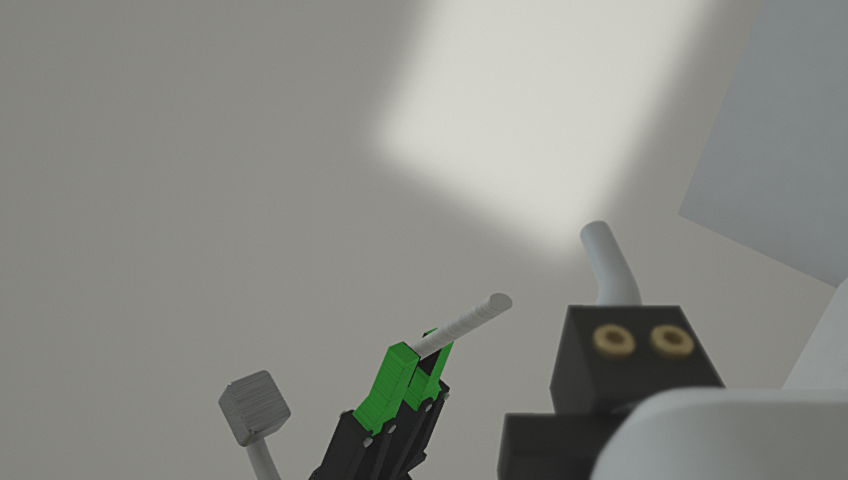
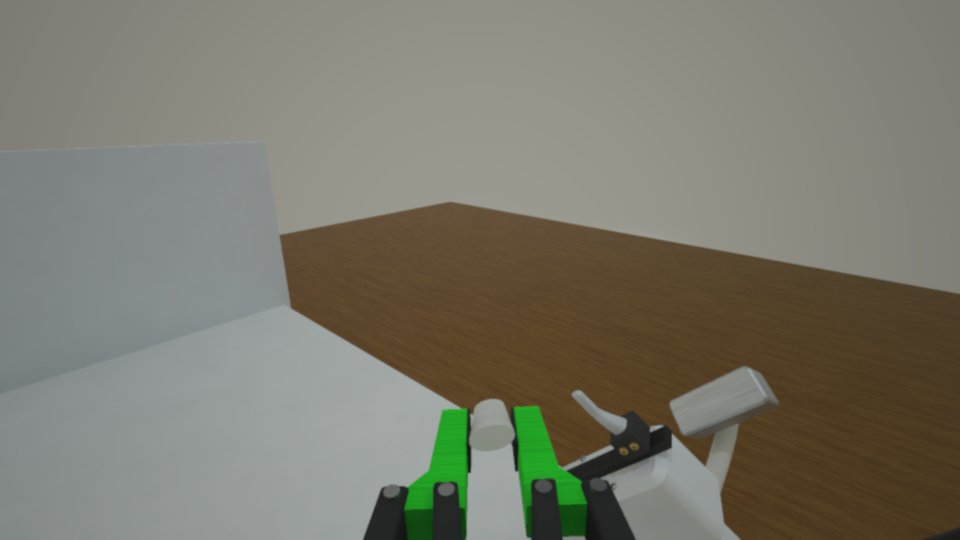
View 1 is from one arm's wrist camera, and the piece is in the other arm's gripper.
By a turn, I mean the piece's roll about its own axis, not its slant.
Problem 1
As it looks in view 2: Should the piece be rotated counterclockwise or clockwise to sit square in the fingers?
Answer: Clockwise
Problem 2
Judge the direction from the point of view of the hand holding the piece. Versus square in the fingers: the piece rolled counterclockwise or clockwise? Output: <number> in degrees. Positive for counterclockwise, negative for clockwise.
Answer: 10
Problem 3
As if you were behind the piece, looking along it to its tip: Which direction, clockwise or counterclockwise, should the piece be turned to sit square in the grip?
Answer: Clockwise
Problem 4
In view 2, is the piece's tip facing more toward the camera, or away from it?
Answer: Away
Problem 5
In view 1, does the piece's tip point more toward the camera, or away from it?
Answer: Toward
